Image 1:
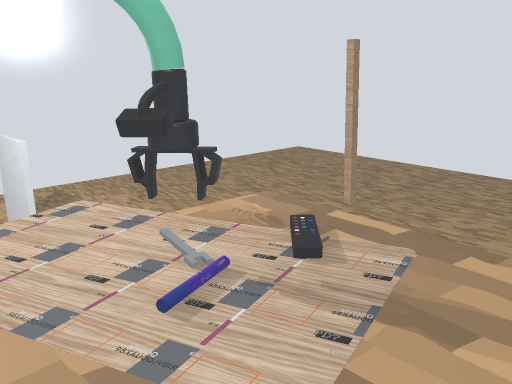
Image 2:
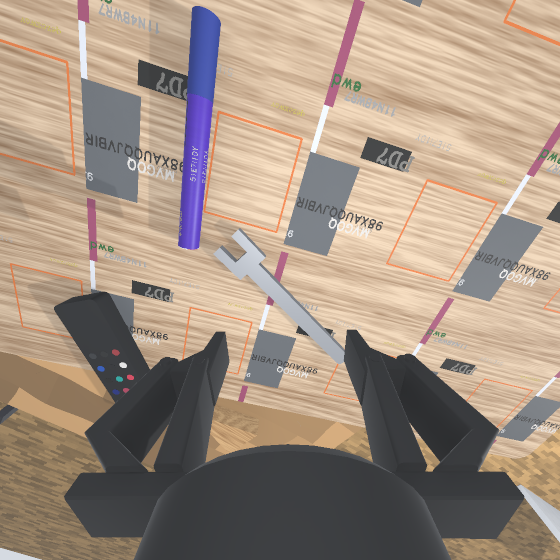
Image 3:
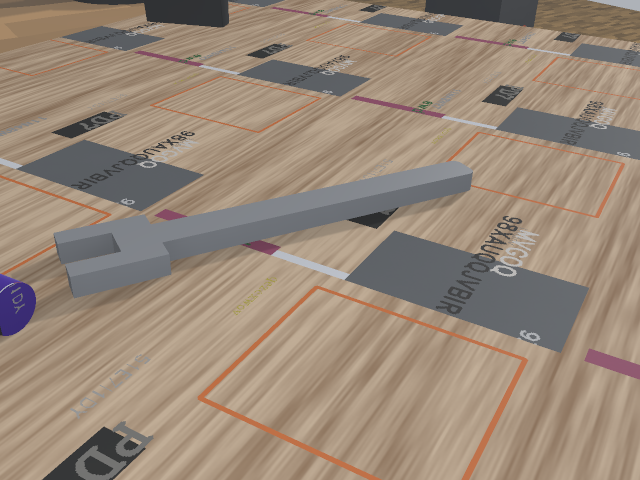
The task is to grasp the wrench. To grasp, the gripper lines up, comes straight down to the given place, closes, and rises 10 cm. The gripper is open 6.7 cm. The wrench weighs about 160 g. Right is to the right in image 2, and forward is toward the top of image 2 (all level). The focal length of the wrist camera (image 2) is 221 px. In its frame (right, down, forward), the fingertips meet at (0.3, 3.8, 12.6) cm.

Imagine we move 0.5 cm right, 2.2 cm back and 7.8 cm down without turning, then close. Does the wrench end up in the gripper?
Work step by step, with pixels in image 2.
Open fingertips: (254, 311) and (326, 309)
Their height above the table: 0.5 cm
Way in: clear.
The fingers overlap it by 0.4 cm from their tips.
Width at the pads: 3.2 cm
Once gripped, the pads press on it head-on.
Weight: about 160 g
Center of mass: (286, 300), 1.3 cm horizontally from the middle of where it's gripped
The pads can hold that.
Answer: Yes
